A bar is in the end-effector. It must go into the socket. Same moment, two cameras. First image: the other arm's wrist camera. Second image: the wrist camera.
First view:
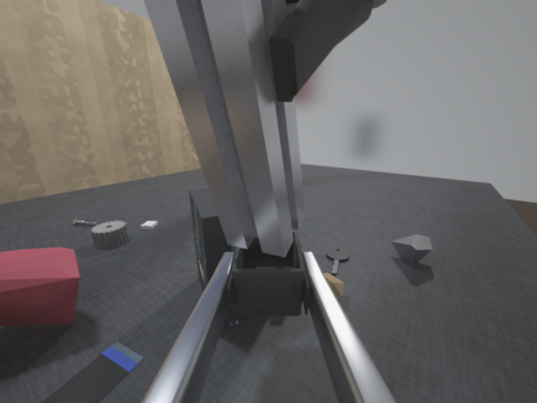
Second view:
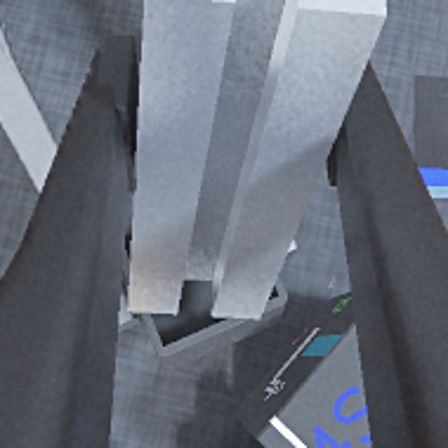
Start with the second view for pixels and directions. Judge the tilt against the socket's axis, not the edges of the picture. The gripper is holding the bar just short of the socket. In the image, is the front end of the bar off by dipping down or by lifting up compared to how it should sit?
down

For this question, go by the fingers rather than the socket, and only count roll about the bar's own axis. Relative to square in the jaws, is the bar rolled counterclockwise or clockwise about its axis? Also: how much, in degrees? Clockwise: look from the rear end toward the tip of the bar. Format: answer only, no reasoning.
2.9° clockwise

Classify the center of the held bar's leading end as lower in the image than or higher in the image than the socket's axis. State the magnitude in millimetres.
0.0 mm

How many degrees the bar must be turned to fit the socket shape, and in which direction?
25.2° counterclockwise
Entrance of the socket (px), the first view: [268, 248]
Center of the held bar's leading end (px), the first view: [268, 229]
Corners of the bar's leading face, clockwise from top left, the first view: [255, 209], [305, 216], [285, 257], [227, 244]
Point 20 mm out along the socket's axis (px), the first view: [268, 215]
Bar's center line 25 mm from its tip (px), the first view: [259, 187]
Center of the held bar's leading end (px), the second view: [197, 252]
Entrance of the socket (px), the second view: [197, 263]
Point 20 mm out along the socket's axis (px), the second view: [195, 244]
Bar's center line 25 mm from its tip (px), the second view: [206, 208]
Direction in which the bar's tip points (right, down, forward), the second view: [-0.11, 0.54, 0.84]
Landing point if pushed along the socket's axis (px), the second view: [198, 263]
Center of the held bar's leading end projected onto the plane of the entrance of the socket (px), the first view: [268, 248]
